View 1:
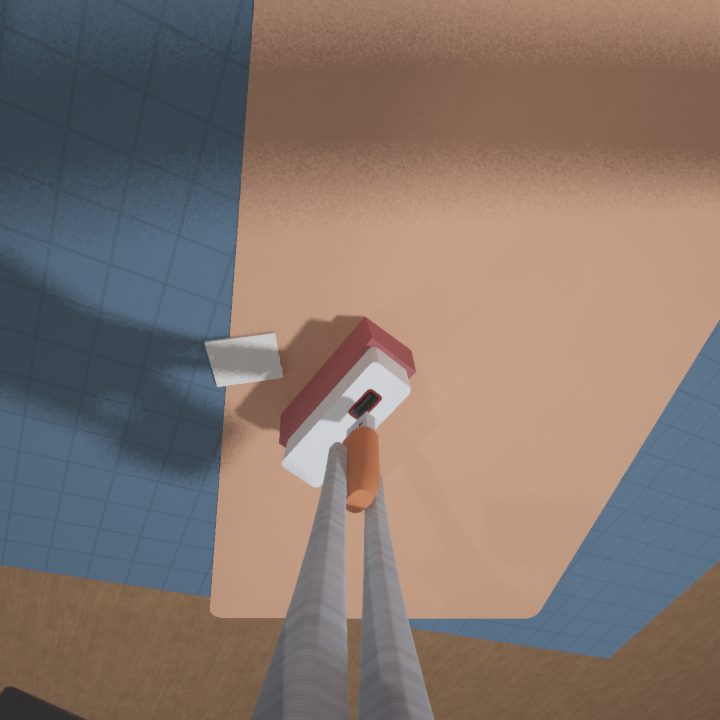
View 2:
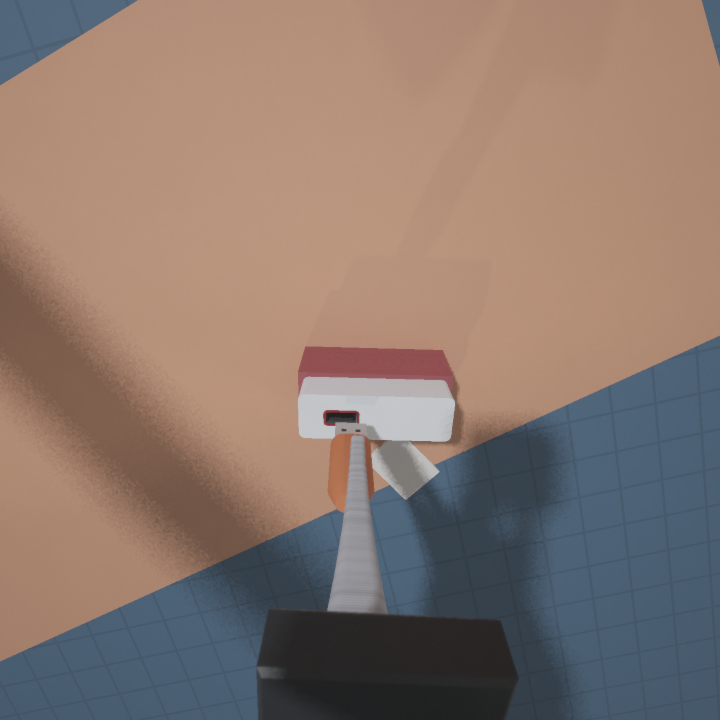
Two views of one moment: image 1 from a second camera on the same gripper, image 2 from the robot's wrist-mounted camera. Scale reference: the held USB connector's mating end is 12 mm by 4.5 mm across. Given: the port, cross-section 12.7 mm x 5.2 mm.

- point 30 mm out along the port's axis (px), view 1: (365,447)
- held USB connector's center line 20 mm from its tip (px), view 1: (359,454)
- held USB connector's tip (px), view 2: (350,427)
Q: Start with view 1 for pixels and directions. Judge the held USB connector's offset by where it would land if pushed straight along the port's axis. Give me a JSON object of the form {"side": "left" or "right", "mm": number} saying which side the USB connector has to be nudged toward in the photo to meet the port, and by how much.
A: {"side": "right", "mm": 1.8}
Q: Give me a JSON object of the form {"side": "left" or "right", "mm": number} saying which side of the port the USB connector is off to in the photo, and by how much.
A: {"side": "left", "mm": 1.8}
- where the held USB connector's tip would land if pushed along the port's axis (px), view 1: (360,413)
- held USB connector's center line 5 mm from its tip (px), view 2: (350,434)
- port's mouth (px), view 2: (341,418)
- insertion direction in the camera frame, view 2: [0.00, -0.38, 0.92]
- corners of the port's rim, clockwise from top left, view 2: (325,412), (357,413), (356,424), (325,423)
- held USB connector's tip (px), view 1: (360,424)
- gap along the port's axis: 8.6 mm
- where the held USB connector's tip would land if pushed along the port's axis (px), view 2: (351,416)
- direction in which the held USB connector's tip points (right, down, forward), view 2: [-0.02, -0.39, 0.92]
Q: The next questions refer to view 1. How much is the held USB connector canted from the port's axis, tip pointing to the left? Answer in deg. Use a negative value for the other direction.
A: -1
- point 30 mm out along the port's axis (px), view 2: (338,462)
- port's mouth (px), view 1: (364,405)
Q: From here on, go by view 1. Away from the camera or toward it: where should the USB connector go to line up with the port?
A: Toward it
